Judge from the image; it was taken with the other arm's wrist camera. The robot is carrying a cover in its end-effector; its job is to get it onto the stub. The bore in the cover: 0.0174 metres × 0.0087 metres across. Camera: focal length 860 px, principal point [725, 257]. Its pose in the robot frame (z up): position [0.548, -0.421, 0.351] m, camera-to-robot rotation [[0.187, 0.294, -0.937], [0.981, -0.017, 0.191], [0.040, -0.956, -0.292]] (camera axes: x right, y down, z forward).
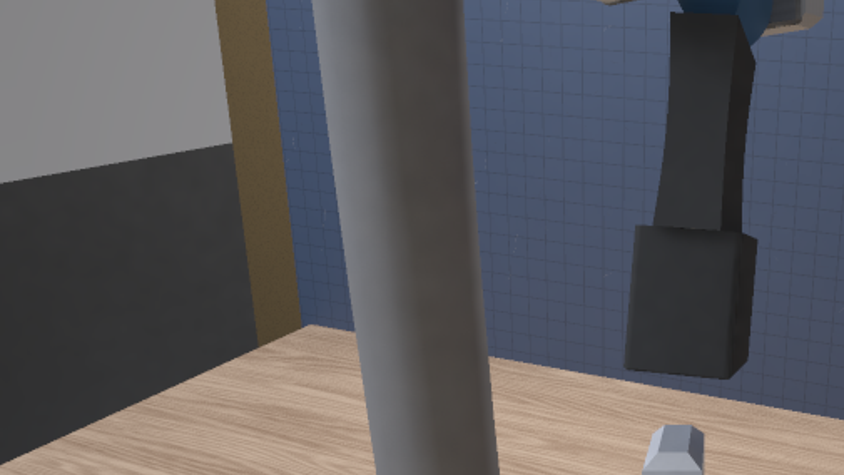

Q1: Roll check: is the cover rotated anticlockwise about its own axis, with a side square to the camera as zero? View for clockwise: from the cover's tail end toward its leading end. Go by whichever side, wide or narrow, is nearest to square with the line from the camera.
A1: no

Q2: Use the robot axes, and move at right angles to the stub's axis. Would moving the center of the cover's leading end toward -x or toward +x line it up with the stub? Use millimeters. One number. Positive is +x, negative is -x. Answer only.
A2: +4

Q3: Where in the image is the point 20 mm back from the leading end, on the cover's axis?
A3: [702, 222]

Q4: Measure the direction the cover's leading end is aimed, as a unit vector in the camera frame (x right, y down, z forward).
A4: [-0.08, 1.00, -0.01]

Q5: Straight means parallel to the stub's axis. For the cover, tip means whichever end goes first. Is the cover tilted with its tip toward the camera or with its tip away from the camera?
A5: It's tilted 5° with its tip toward the camera.

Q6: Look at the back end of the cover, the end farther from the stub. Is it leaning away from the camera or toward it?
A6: Away

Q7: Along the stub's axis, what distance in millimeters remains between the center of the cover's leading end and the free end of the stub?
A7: 9 mm

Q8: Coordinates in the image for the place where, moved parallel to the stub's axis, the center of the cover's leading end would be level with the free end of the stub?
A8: [690, 427]

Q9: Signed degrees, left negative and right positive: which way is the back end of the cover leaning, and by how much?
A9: +5°

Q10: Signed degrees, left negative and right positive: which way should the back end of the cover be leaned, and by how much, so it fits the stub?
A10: -5°

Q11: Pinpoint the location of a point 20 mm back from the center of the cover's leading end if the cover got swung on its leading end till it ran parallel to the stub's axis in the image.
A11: [690, 221]

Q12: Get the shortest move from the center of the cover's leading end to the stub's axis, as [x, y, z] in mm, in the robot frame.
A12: [4.3, -2.7, 0.9]

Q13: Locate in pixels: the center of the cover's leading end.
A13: [690, 365]

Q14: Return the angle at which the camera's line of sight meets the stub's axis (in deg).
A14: 73°

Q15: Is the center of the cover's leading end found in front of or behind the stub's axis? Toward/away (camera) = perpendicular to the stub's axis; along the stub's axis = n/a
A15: behind

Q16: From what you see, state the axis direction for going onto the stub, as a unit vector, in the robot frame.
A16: [0.21, 0.00, -0.98]

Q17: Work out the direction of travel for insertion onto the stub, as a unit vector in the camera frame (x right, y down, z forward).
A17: [0.00, 1.00, 0.09]

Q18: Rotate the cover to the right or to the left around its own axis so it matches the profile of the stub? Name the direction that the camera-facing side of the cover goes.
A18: right

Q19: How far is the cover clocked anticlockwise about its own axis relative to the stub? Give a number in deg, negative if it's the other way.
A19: -7

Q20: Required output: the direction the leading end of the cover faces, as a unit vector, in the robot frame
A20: [0.28, -0.10, -0.95]

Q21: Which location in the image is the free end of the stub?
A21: [675, 437]
